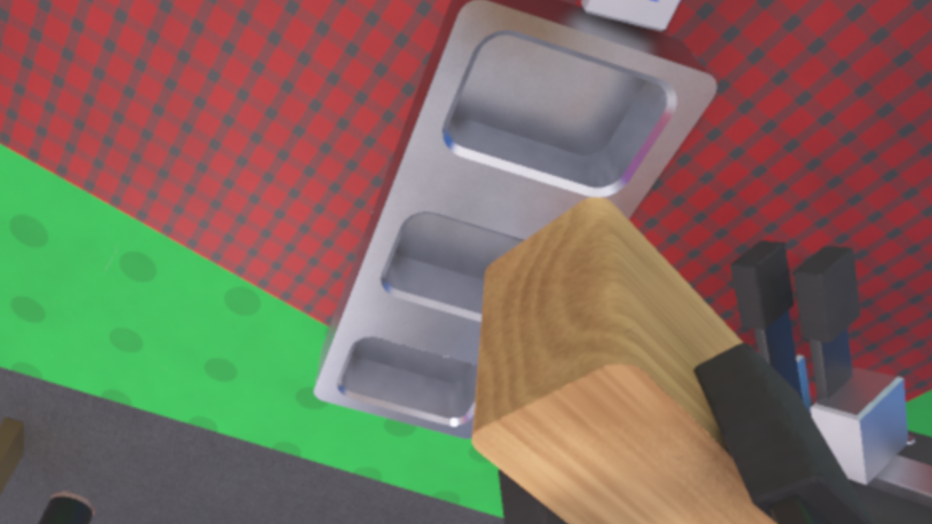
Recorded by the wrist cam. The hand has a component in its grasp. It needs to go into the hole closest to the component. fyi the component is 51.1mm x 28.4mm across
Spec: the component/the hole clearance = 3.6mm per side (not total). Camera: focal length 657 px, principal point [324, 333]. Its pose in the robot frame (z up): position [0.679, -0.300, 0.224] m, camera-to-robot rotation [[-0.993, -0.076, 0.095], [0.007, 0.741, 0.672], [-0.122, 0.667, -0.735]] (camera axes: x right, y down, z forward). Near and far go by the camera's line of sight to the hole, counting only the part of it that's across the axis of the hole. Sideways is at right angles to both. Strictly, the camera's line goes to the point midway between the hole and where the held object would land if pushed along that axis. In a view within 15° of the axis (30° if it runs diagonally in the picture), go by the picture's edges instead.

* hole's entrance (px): [555, 119]

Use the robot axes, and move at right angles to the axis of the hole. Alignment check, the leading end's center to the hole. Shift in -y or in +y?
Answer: -y

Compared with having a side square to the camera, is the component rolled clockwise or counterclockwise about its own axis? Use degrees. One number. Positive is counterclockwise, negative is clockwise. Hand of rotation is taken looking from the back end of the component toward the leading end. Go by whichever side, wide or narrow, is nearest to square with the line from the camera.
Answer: 28

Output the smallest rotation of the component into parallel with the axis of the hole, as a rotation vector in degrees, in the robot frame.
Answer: [-1, -6, 0]

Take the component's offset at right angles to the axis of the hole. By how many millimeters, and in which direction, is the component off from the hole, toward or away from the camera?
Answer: 1.9 mm away from the camera

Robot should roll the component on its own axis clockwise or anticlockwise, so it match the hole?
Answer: anticlockwise
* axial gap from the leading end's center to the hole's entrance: 88.1 mm

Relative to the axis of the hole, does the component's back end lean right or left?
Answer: left

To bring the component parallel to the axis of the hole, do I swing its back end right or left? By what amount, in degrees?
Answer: 5° right

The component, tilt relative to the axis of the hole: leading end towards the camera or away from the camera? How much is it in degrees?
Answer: 3° away

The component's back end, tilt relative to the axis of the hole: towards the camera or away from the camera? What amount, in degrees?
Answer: 3° towards
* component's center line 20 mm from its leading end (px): [626, 382]
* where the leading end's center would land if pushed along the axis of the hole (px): [555, 125]
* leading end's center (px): [615, 313]
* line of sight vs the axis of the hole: 26°
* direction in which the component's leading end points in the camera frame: [0.22, -0.65, 0.73]
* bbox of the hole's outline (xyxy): [441, 30, 680, 197]
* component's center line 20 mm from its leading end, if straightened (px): [637, 384]
